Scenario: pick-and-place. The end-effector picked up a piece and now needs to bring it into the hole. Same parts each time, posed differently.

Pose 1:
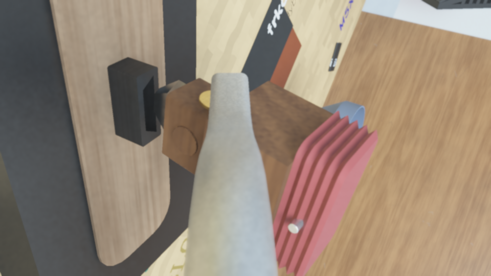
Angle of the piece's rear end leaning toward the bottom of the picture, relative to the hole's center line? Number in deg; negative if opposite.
8.7

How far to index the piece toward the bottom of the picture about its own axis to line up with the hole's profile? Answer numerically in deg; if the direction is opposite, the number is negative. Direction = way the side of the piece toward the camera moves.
0.3

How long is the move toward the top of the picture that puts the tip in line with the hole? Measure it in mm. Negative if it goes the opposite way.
-2.6

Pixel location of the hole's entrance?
[149, 108]

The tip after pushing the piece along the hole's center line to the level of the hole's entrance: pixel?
[152, 99]

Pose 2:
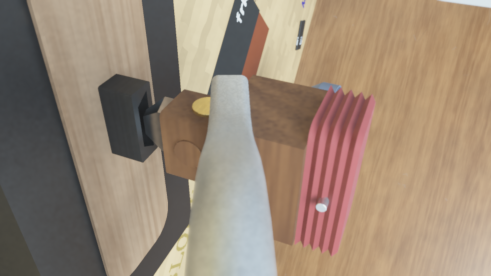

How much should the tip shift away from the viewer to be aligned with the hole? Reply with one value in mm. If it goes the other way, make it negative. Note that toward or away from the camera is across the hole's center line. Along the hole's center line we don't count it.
0.0

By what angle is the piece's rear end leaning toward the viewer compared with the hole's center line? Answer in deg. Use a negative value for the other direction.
0.0

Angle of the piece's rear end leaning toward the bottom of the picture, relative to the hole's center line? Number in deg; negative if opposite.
0.0

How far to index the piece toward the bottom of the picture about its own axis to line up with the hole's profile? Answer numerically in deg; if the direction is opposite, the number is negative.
0.0

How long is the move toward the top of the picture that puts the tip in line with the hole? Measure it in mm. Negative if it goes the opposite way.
0.0

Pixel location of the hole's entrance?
[145, 123]

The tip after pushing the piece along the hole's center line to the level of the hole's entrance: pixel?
[145, 123]

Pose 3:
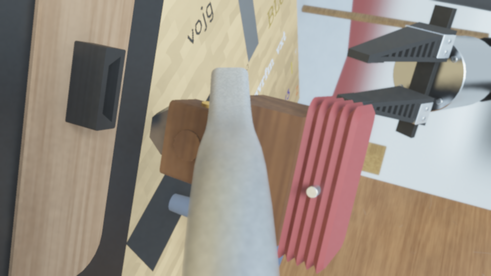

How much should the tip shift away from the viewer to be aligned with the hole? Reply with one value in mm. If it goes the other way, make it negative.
-9.2

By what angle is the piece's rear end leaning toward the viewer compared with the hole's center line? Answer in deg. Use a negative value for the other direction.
7.0

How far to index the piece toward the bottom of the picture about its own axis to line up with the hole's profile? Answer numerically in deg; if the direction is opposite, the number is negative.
-1.2

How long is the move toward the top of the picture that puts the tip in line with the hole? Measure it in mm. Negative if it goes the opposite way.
7.5

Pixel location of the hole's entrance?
[111, 89]

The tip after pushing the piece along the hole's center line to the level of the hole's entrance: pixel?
[122, 118]

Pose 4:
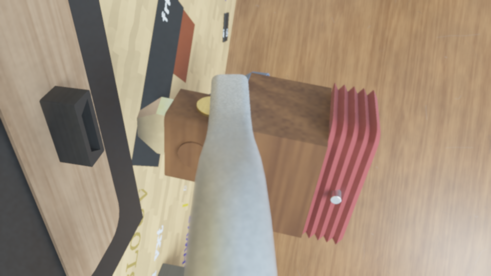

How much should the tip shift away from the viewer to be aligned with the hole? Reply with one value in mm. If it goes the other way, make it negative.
10.2

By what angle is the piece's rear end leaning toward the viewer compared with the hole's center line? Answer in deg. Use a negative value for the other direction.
-4.1

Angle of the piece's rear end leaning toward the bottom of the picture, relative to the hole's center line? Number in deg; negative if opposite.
3.9

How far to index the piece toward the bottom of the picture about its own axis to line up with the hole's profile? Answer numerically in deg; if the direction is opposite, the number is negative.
1.1

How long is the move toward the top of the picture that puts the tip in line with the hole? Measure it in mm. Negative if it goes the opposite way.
-3.2

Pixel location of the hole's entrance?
[90, 129]

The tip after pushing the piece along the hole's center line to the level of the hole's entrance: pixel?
[74, 116]

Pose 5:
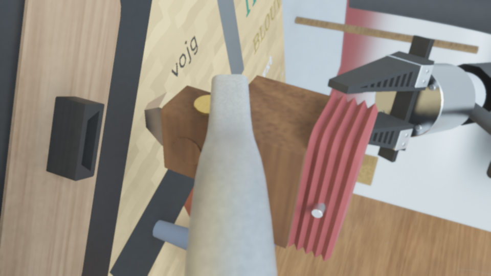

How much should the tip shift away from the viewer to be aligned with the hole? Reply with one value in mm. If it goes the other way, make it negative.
2.4

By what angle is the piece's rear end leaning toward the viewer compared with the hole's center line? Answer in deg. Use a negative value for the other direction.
-0.6

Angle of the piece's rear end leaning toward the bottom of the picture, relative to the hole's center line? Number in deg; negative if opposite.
3.5

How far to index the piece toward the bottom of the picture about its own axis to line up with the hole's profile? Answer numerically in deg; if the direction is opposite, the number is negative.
-28.9

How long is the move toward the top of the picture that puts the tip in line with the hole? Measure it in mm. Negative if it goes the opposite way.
-11.9

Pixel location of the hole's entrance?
[89, 141]

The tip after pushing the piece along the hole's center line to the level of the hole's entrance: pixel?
[96, 103]

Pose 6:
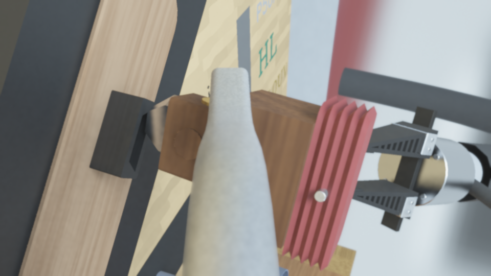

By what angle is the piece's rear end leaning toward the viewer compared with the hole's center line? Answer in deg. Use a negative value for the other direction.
1.2

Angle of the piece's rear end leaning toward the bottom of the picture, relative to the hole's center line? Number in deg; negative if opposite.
2.8

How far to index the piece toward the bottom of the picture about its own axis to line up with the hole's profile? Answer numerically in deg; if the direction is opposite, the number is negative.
-18.6

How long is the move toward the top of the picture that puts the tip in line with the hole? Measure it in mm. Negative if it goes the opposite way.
-5.9

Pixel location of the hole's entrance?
[140, 139]

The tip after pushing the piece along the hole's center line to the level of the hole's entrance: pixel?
[145, 120]
